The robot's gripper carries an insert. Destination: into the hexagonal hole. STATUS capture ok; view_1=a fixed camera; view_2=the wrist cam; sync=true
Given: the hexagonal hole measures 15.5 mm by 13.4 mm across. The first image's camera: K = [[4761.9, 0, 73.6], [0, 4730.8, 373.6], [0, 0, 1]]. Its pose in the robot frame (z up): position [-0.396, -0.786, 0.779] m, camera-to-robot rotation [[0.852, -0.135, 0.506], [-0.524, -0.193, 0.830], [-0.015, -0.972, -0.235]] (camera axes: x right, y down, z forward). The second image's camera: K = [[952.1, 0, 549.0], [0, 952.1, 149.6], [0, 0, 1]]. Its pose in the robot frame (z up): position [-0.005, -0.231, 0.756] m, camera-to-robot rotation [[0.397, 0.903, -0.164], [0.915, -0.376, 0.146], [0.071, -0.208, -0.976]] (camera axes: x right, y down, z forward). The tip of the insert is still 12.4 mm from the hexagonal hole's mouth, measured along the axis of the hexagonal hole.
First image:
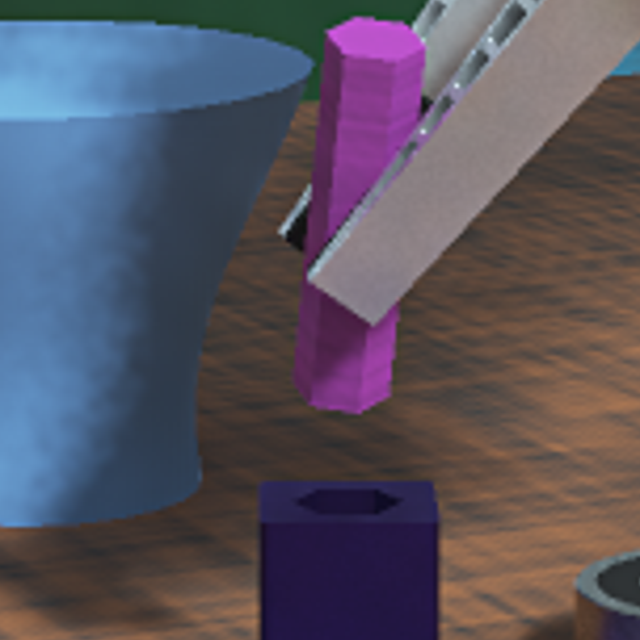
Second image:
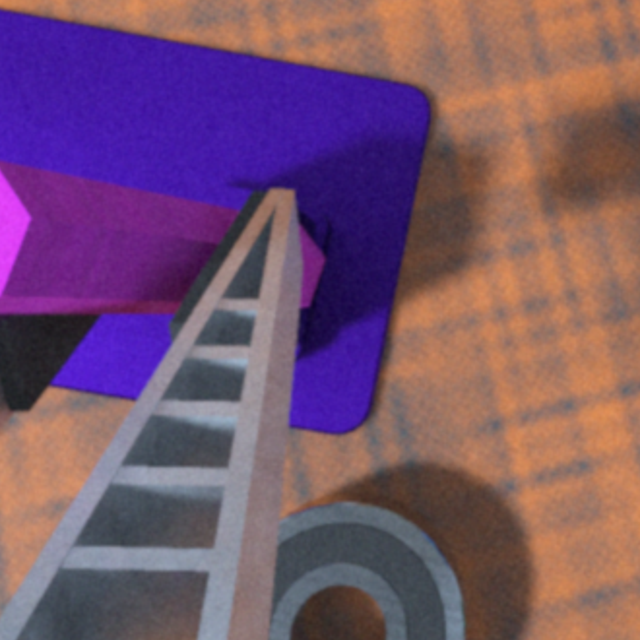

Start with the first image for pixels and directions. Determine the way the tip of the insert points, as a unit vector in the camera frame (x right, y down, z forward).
[-0.06, 0.86, 0.50]

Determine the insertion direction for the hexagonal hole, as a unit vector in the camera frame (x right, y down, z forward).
[0.01, 0.97, 0.23]

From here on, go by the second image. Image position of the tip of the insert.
(280, 268)

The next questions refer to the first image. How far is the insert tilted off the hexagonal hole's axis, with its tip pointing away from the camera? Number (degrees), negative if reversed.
16

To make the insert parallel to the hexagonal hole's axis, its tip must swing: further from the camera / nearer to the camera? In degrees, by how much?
16° nearer

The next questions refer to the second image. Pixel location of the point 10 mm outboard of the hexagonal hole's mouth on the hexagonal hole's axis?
(179, 255)

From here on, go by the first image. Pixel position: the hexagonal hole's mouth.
(347, 501)

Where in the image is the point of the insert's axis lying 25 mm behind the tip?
(356, 233)

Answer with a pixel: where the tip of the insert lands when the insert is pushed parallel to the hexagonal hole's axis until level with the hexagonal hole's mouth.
(340, 474)

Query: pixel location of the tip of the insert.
(340, 389)

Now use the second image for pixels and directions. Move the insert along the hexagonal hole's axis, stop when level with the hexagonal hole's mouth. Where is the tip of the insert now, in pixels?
(297, 275)

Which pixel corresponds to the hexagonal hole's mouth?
(199, 262)

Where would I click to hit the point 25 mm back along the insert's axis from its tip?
(173, 257)

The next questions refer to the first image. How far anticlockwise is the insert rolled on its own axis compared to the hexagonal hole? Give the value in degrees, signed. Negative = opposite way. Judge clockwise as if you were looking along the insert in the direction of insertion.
-9

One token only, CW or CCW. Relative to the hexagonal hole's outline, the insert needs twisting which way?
CCW

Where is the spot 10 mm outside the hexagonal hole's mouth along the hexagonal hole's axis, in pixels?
(347, 431)

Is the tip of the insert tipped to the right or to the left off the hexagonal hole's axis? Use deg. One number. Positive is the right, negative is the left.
-5

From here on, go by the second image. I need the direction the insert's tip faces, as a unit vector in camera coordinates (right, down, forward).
[0.22, 0.17, 0.96]

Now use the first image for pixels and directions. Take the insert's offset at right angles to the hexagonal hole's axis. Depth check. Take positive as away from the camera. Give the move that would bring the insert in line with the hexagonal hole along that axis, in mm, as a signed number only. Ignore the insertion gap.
-15

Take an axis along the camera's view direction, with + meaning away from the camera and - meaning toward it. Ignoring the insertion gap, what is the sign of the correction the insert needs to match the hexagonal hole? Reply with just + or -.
-

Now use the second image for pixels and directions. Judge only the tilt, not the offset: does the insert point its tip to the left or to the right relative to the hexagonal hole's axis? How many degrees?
17° right

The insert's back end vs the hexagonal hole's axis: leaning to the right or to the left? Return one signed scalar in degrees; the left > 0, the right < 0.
17
